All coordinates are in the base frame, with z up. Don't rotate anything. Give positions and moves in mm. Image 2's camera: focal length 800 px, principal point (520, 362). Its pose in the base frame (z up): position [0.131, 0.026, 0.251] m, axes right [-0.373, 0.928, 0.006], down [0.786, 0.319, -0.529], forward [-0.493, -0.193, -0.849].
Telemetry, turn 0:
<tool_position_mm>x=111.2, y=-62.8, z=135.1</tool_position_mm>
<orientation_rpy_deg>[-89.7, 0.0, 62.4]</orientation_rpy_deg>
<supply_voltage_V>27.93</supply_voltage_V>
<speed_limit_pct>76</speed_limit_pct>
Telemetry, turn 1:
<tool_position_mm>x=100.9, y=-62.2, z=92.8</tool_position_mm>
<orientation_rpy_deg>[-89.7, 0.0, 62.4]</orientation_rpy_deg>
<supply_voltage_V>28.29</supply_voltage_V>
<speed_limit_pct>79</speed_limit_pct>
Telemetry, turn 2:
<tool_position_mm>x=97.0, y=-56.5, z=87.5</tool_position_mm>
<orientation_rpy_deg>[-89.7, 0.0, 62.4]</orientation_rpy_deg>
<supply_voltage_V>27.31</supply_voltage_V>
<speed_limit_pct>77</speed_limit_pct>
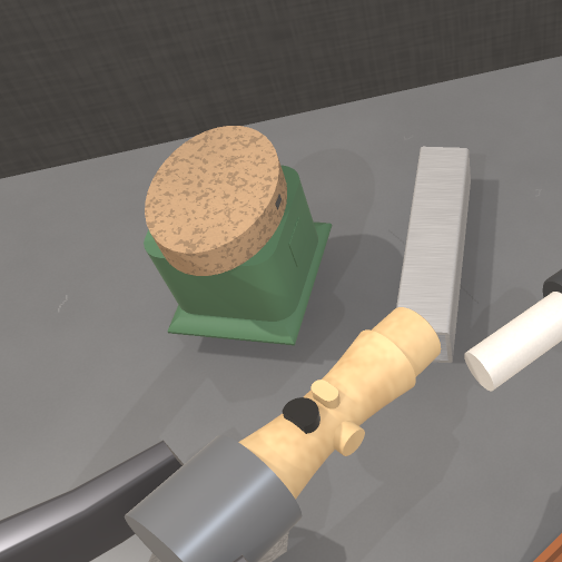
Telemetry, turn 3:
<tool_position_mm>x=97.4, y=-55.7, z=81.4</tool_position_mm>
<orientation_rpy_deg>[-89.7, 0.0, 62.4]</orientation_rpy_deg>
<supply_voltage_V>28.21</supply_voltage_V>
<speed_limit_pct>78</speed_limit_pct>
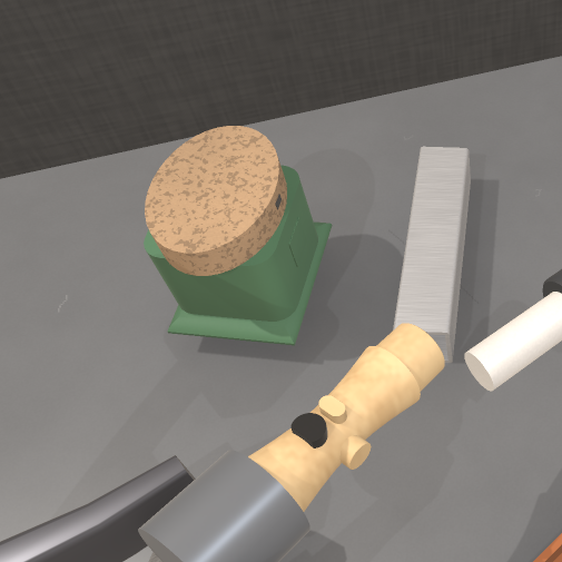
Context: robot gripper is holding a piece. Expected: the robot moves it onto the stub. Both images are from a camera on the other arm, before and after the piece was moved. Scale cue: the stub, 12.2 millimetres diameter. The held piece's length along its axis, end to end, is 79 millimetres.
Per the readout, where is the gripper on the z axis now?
81.4 mm
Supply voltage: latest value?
28.21 V
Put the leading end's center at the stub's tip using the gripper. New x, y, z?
x=98.2, y=-38.8, z=80.6
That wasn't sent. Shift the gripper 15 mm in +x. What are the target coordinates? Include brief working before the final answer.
Now at x=97.4, y=-55.7, z=81.4
Move by x=15.0, y=0.0, z=0.0
x: 97.4 + 15.0 = 112.4
y: -55.7 + 0.0 = -55.7
z: 81.4 + 0.0 = 81.4
Answer: x=112.4, y=-55.7, z=81.4
